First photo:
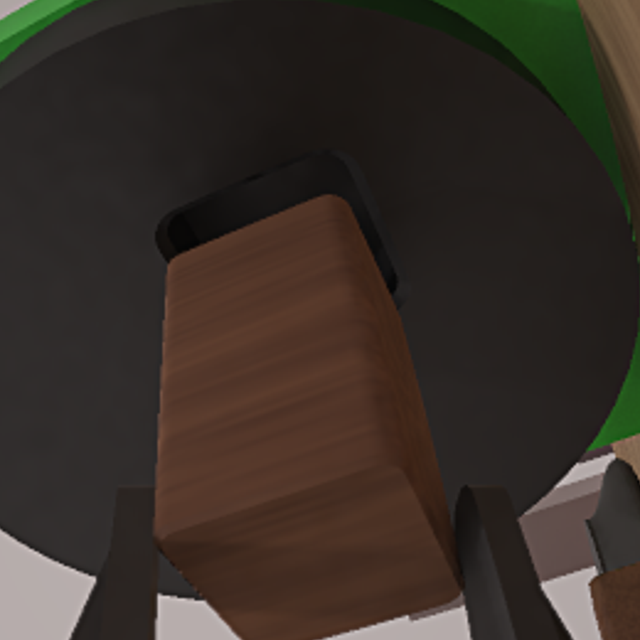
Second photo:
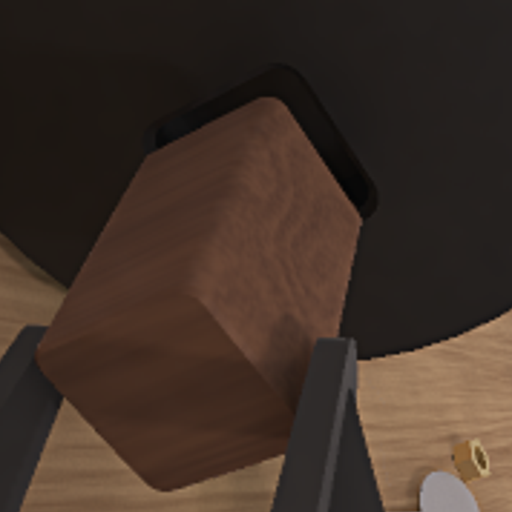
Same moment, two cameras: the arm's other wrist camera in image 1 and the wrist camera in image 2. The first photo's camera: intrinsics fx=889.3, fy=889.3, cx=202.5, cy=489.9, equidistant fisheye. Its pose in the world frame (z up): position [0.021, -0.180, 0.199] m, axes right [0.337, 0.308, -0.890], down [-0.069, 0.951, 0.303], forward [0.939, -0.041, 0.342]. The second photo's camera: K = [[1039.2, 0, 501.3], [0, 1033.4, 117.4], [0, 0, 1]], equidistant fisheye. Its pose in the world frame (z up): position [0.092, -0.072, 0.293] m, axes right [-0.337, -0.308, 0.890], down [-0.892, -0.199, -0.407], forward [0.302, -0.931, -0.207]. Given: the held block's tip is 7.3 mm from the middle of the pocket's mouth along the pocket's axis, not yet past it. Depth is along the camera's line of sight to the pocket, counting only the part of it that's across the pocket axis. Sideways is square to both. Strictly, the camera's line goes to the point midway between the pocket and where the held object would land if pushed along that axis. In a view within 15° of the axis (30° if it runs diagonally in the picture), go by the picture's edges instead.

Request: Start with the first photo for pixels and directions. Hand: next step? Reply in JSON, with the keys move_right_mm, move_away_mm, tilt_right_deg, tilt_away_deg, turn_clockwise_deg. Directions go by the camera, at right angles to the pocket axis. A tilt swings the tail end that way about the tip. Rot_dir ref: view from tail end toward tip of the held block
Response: {"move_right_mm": 0.5, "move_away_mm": -0.4, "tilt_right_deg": 0, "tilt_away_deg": 0, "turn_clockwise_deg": 0}
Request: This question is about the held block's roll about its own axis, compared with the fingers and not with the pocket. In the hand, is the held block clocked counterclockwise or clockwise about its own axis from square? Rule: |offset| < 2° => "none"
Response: counterclockwise
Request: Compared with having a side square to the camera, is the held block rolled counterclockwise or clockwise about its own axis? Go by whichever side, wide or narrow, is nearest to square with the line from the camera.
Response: counterclockwise
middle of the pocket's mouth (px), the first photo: (287, 263)
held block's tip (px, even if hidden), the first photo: (287, 295)
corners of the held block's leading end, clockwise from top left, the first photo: (166, 262), (337, 191), (400, 327), (245, 384)
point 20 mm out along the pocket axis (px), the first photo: (298, 349)
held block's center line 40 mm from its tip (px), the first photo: (313, 514)
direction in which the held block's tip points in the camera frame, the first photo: [0.00, -0.75, 0.66]
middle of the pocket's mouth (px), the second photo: (259, 171)
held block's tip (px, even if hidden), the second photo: (251, 192)
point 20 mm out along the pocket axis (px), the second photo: (231, 241)
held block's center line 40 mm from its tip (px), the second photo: (186, 360)
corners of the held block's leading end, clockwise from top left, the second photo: (143, 161), (274, 93), (362, 223), (232, 280)
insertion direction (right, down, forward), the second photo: [0.00, -0.45, 0.89]
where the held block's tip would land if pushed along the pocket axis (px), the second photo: (261, 169)
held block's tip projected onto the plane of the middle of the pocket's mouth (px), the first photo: (284, 266)
